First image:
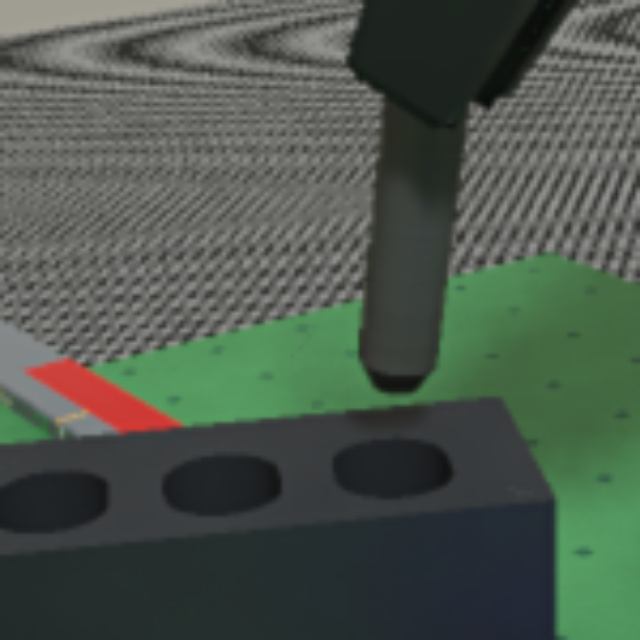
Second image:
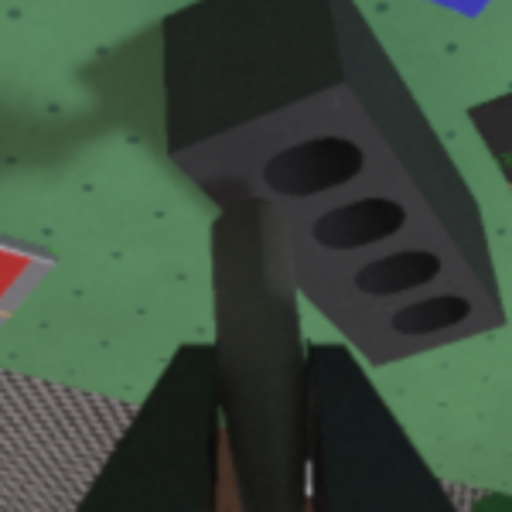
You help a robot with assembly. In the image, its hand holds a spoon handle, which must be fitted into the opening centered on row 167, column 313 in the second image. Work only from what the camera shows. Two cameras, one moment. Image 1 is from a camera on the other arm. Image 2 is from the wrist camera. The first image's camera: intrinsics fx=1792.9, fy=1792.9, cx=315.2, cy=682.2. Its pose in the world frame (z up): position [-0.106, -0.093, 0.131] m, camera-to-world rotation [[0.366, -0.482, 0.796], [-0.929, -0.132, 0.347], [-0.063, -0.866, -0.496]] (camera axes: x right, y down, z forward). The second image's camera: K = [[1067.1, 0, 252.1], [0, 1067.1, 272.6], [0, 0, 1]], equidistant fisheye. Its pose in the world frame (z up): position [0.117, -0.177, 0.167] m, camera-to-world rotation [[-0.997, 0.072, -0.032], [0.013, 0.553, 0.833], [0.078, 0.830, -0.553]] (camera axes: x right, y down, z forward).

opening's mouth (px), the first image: (392,467)
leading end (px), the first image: (394,381)
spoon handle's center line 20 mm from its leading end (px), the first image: (410,237)
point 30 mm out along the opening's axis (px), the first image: (381,239)
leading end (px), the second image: (247,212)
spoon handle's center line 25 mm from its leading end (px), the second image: (256,311)
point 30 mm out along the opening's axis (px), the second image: (332,298)
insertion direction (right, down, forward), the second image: [-0.08, -0.83, 0.55]
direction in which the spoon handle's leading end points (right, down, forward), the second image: [-0.07, -0.74, 0.67]
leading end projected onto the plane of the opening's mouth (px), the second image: (244,185)
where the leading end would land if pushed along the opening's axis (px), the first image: (396,426)
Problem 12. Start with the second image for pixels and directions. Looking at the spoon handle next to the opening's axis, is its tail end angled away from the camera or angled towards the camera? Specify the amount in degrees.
towards, 9 degrees
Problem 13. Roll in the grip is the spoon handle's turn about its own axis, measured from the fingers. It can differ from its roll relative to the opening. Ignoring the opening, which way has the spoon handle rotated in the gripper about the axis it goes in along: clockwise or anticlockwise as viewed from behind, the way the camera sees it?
anticlockwise
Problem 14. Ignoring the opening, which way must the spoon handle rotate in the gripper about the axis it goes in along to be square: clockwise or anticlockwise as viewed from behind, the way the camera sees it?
clockwise
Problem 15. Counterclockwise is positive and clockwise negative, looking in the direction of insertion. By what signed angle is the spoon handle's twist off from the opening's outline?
-6°
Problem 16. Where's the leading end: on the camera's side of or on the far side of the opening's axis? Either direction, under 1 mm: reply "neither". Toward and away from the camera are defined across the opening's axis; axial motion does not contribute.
far side
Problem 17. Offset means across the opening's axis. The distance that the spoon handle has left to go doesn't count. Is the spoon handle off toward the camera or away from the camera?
away from the camera
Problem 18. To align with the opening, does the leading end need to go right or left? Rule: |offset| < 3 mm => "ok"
right
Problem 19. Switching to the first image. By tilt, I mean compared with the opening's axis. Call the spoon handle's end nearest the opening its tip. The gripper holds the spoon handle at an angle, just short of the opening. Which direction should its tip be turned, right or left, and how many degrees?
Right, 8 degrees
